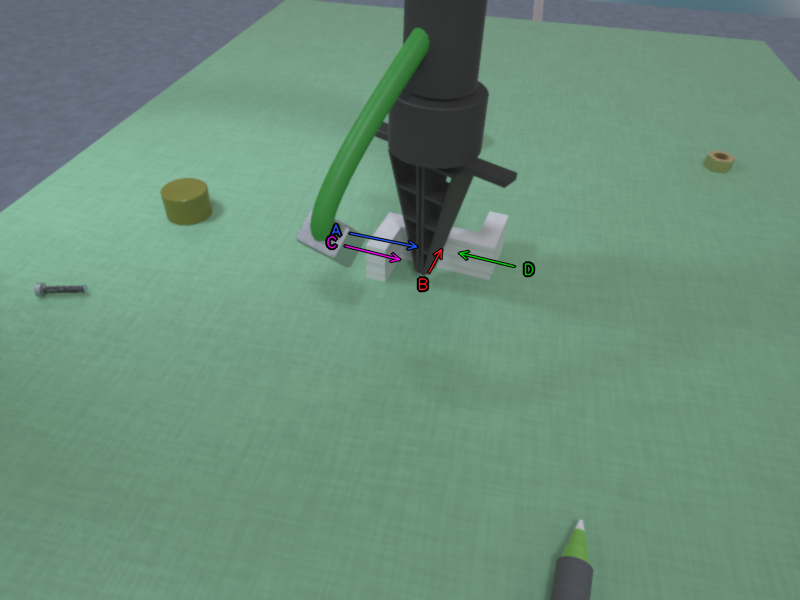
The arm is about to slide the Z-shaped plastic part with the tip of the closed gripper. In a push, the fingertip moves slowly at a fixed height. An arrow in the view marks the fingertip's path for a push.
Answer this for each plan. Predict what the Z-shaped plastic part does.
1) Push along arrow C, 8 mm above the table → It slides, and turns counterclockwise by about 10° (seen from above).
